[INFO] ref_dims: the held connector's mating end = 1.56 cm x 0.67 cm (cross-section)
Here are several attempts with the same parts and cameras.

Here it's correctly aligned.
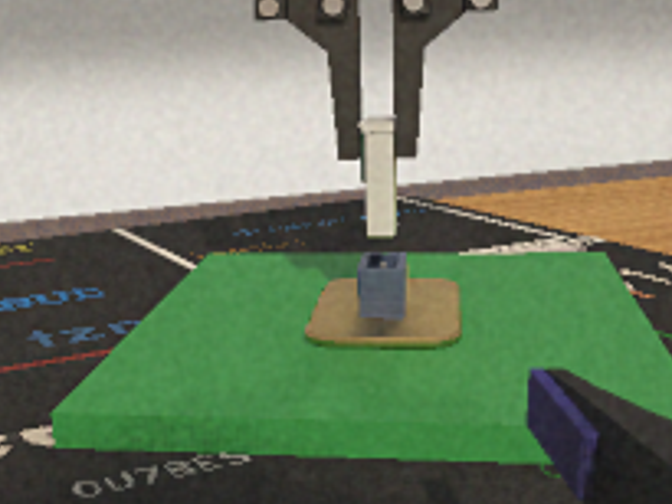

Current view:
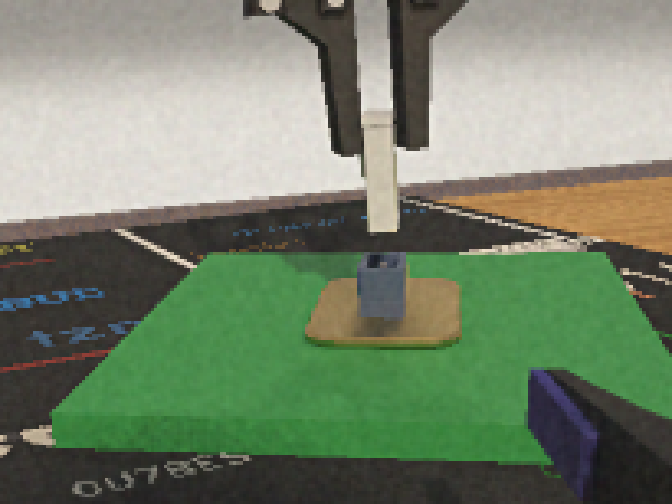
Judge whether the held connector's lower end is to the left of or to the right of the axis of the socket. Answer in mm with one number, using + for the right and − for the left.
0.5

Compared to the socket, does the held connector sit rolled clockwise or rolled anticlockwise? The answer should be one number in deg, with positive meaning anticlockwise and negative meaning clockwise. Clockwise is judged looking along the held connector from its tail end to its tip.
0

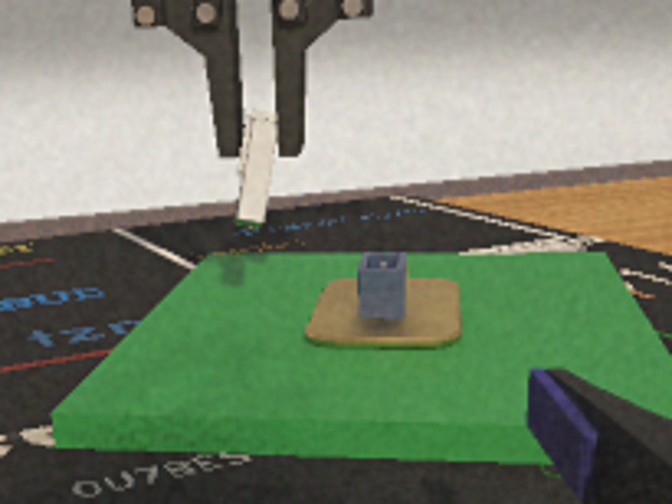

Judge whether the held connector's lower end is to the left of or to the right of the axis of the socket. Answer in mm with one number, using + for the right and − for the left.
-33.3

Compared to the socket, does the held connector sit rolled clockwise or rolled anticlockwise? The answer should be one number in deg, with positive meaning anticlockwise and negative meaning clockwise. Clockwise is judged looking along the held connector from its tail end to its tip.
13

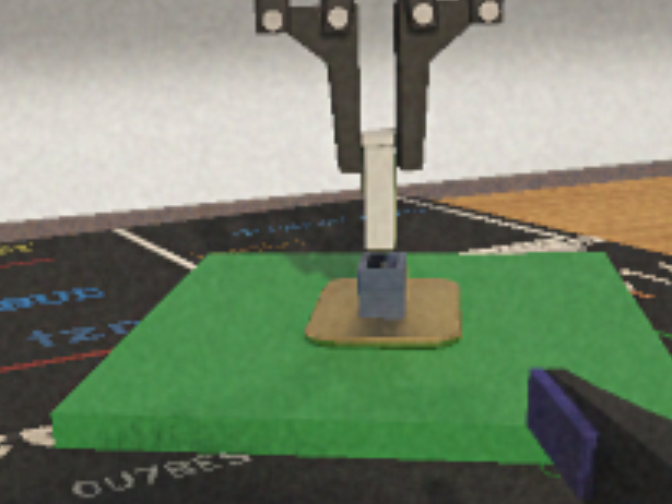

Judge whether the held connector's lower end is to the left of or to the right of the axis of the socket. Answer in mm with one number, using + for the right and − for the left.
-0.2

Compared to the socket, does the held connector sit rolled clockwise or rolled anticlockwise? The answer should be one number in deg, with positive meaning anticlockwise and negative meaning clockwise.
0

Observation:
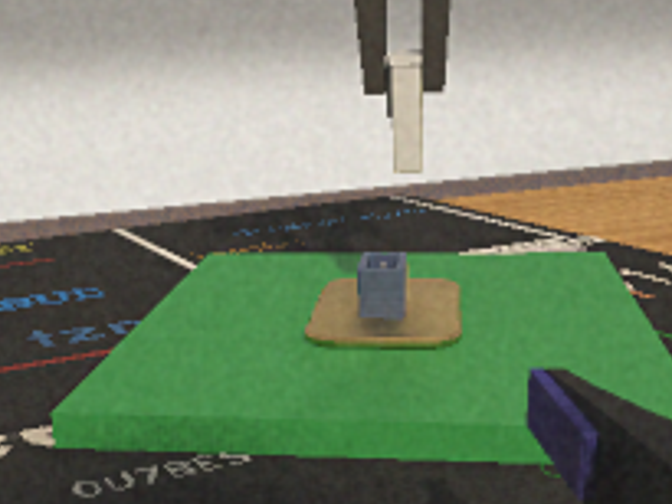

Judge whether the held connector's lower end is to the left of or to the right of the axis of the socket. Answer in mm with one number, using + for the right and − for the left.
6.7

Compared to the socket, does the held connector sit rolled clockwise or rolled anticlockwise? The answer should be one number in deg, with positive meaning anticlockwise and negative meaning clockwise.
0

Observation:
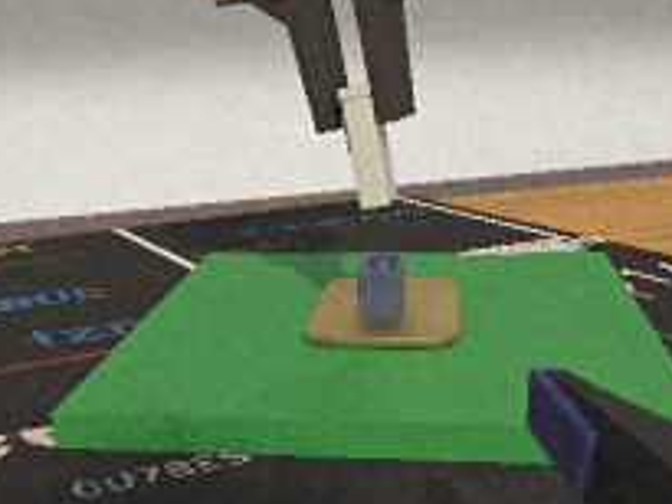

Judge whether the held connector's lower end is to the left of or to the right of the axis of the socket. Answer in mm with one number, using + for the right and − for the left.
-0.6

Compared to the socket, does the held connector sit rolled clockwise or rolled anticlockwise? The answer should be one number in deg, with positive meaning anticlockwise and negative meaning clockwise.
-4
